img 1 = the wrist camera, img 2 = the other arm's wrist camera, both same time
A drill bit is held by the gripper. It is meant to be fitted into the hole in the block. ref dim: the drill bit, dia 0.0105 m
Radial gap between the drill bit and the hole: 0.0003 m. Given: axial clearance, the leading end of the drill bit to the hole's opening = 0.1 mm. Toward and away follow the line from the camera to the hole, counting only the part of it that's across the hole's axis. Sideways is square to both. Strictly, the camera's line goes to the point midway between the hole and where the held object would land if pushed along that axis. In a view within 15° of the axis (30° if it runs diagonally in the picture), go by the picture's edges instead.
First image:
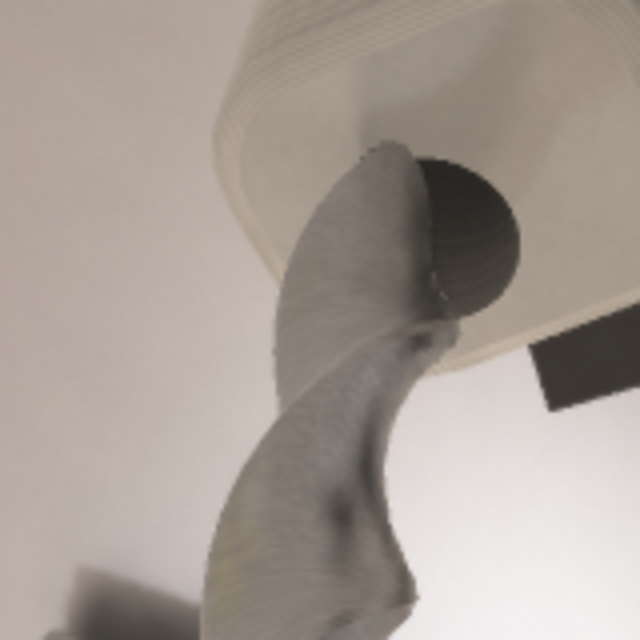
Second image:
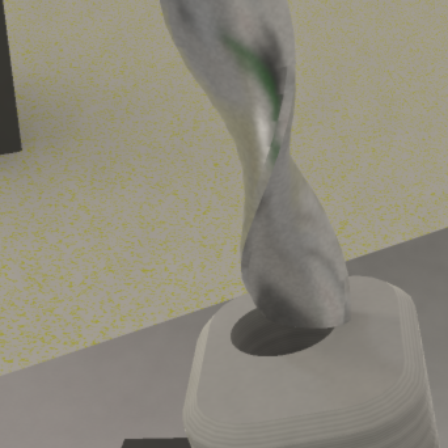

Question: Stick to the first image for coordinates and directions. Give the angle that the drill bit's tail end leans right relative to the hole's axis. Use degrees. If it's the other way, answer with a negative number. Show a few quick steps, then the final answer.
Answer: Leading end at (391, 219)
30 mm back along its center line: (333, 489)
If it were straight, that would be at (333, 489)
The difference has a component of 0.0 px right
At about 19.67 px/mm, that's 0.0 / 19.67 = 0.0 mm
Its tail end leans asin(0.0 / 30) = 0° that way
Answer: 0
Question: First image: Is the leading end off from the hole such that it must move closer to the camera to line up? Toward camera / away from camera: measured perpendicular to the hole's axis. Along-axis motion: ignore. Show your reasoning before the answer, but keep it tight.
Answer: The first image: leading end at (391, 219), hole at (428, 241)
The second image: leading end at (306, 315), hole at (284, 325)
Let g be the gap along the axis, d the offset away from the first image's camera, and s the offset to the right in the first image
s ≈ -2.4 mm
In the first image it looks -0.9 mm out along the axis: 0.48 g + 0.88 d + 0.01 s = -0.9
In the second image it looks 0.6 mm out along the axis: 0.85 g + 0.39 d - 0.35 s = 0.6
Solving: g = 0.2 mm, d = -1.1 mm
Answer: No
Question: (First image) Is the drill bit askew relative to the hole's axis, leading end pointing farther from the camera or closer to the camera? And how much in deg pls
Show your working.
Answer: If it were straight, the drill bit would be seen about 28° from end-on
It's seen about 28° from end-on
Its tail end leans 28 - 28 = 0°
Answer: 0°
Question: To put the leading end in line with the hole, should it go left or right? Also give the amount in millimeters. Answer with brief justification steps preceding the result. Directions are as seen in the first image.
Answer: Leading end at (391, 219), hole at (428, 241)
Gap along the axis ≈ 0.1 mm
Pushed straight in, it lands at (392, 217)
Its miss has a component of 40.4 px left
Scale that way ≈ 16.81 px/mm
Offset = 40.4 / 16.81 = 2.4 mm
Answer: Right, 2.4 mm
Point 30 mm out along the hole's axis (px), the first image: (376, 513)
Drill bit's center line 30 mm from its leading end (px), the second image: (233, 34)
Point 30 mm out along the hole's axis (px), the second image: (205, 43)
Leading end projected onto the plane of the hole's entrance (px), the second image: (306, 316)
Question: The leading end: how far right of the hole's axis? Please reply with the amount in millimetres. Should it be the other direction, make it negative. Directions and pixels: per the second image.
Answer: 2.5
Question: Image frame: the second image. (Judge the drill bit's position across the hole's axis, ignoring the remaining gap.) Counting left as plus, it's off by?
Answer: -2.5 mm
